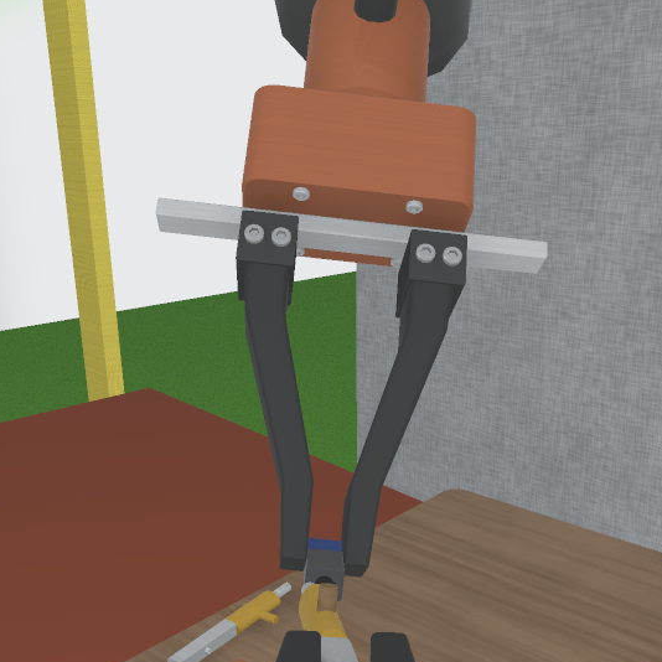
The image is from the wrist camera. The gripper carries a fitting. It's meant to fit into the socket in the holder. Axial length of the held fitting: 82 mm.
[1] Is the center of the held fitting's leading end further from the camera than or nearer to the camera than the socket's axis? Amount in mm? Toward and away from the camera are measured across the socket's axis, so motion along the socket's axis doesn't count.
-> Nearer, 0.5 mm
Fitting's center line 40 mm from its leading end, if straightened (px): (308, 661)
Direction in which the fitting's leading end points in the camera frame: [-0.12, -0.12, 0.99]
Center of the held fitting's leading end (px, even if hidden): (309, 589)
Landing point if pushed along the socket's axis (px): (309, 582)

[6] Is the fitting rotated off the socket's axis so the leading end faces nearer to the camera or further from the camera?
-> Further

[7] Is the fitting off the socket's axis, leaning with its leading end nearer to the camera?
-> No

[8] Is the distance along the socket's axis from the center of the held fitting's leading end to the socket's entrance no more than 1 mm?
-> No
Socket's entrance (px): (324, 584)
